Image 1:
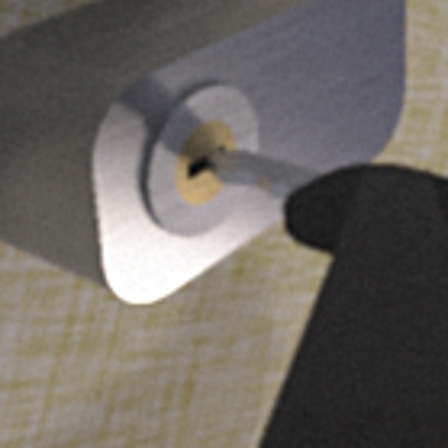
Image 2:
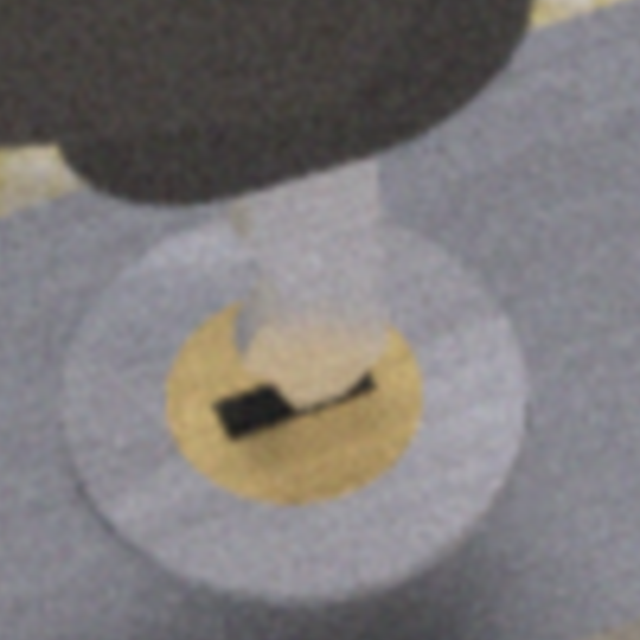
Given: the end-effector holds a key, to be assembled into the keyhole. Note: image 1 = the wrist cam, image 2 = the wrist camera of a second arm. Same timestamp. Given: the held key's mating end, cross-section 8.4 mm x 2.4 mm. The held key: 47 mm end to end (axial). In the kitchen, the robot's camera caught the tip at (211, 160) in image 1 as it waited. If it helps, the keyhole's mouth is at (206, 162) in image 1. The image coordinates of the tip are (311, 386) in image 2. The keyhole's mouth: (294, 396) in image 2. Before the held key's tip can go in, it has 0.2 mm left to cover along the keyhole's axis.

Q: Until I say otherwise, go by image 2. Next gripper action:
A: Tilt the key's tail end 3° towards the camera, pivoting on its tip. Twist it 3° counterclockwise, as seen from its tail end. Shift the key 1.0 mm left. Then guide it straight in.
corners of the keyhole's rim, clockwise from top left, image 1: (186, 165), (224, 144), (225, 160), (187, 181)
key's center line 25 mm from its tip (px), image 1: (334, 197)
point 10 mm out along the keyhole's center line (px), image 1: (253, 180)
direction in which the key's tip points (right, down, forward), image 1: [-0.84, -0.25, 0.49]
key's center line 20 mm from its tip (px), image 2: (295, 161)
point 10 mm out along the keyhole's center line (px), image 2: (289, 294)
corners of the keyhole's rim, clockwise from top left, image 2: (209, 403), (358, 349), (379, 389), (229, 444)
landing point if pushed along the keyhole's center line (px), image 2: (312, 389)
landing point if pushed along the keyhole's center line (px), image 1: (210, 159)
